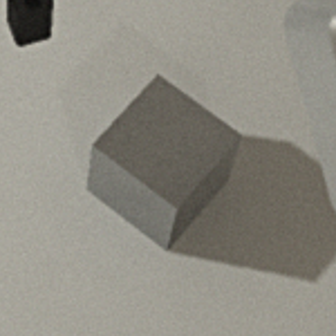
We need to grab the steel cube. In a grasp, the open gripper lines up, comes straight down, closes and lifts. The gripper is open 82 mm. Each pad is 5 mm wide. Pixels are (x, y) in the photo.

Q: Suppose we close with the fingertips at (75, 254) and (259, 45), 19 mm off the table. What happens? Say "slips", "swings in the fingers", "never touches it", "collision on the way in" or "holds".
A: holds
